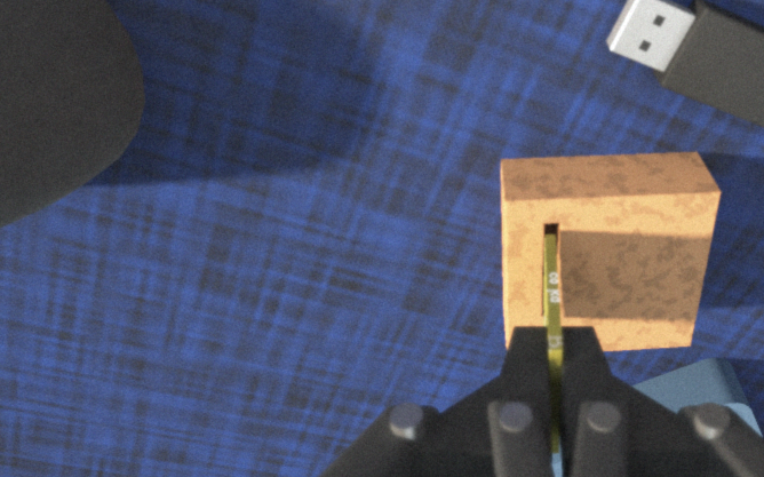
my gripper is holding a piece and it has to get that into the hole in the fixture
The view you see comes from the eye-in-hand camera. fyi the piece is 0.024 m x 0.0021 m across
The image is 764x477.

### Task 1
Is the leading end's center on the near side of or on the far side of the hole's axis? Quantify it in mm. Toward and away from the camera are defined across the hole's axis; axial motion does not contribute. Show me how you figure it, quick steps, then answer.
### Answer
Leading end at (549, 281), hole at (551, 272)
Gap along the axis ≈ 2.2 mm
Pushed straight in, it lands at (547, 274)
Its miss has a component of 2.0 px to the far side
Scale that way ≈ 3.61 px/mm
Offset = 2.0 / 3.61 = 0.6 mm
Final answer: 0.6 mm to the far side

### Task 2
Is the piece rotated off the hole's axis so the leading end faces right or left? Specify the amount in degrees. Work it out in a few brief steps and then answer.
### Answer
Leading end at (549, 281)
30 mm back along its center line: (554, 395)
If it were straight, that would be at (569, 402)
The difference has a component of 13.5 px left
At about 5.97 px/mm, that's 13.5 / 5.97 = 2.3 mm
Its rear end leans asin(2.3 / 30) = 4° that way, so its leading end points right
Final answer: 4 degrees right

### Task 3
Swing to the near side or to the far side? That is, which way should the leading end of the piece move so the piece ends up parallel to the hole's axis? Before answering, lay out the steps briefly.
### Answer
Leading end at (549, 281)
30 mm back along its center line: (554, 395)
If it were straight, that would be at (569, 402)
The difference has a component of 8.2 px to the near side
At about 3.9 px/mm, that's 8.2 / 3.9 = 2.1 mm
Its rear end leans asin(2.1 / 30) = 4° that way, so its leading end points to the far side
Final answer: near side

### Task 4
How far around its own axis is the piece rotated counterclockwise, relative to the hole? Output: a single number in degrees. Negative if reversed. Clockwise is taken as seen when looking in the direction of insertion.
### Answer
0

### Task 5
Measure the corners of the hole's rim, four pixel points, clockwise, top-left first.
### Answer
(544, 224), (560, 223), (556, 315), (542, 316)

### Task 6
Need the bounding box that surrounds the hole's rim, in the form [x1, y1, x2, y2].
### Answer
[542, 223, 560, 316]
